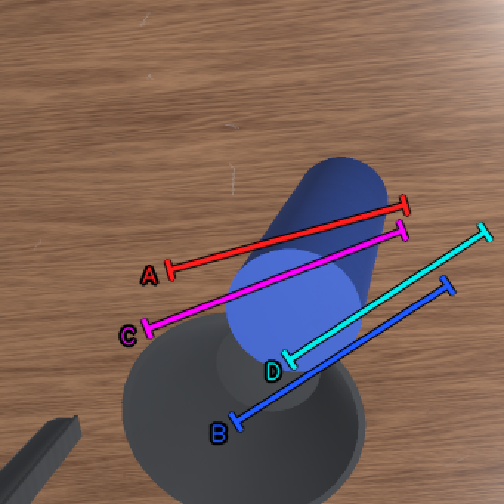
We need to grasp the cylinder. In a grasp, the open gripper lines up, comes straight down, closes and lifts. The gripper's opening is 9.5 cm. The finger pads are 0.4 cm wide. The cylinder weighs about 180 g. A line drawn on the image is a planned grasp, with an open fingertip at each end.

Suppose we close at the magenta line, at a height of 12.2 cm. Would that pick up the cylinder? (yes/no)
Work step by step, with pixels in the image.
Open fingertips: [147, 328] and [402, 230]
Way in: clear.
Between the pads: nothing. They close 0.3 cm short of it.
Answer: no
